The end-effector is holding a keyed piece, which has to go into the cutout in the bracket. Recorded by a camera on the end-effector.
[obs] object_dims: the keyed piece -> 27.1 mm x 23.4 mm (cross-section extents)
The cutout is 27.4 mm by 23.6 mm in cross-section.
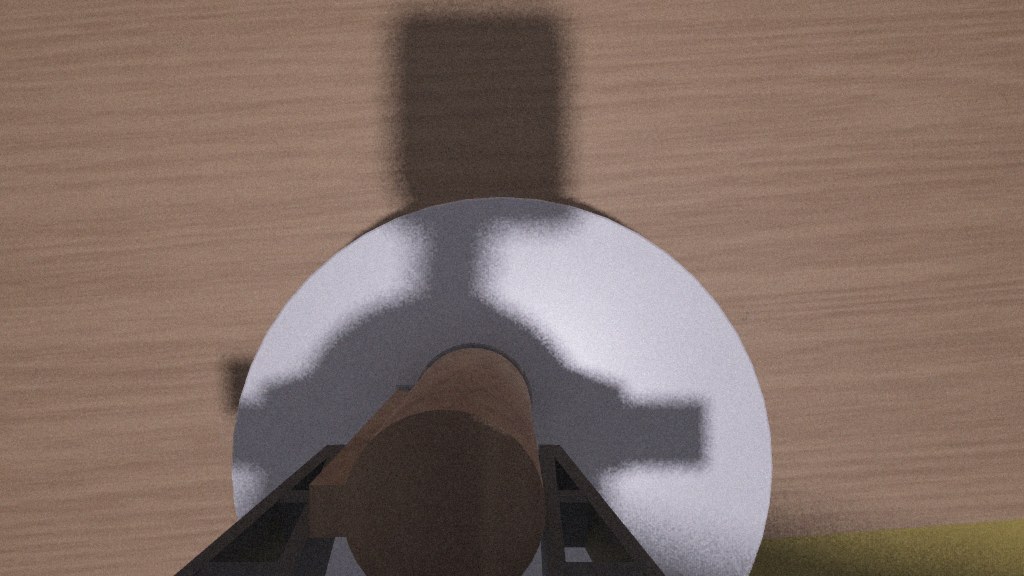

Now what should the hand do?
It's lined up and straight, so guide it straight in.

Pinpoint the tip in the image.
(472, 405)

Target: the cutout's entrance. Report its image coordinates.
(473, 402)

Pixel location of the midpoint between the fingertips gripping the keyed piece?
(444, 458)

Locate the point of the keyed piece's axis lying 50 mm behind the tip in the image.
(449, 492)

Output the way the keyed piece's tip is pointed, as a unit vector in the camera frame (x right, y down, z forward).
[0.00, -0.03, 1.00]

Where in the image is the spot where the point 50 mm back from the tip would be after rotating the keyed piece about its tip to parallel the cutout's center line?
(448, 491)

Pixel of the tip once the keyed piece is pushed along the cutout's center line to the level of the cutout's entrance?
(473, 403)
